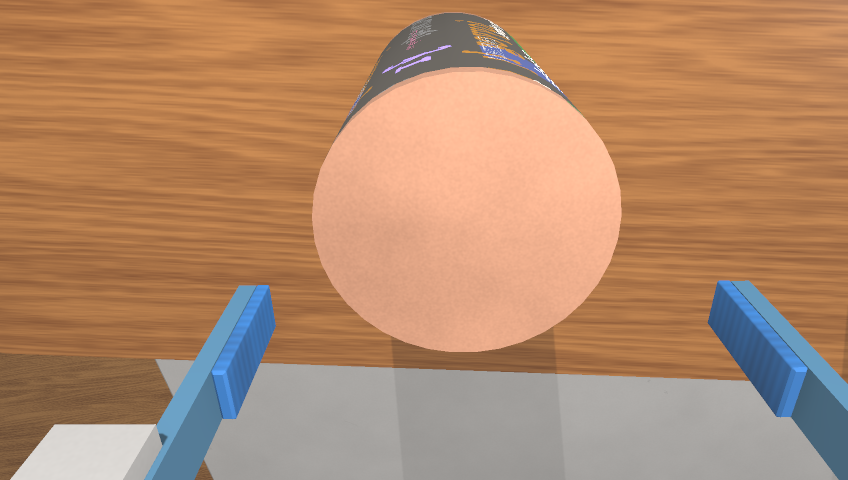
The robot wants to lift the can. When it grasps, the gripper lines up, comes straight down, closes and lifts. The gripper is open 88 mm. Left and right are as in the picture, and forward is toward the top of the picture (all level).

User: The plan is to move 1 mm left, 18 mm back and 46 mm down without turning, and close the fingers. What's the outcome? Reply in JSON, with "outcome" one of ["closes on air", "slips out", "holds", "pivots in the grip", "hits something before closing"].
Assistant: {"outcome": "slips out"}
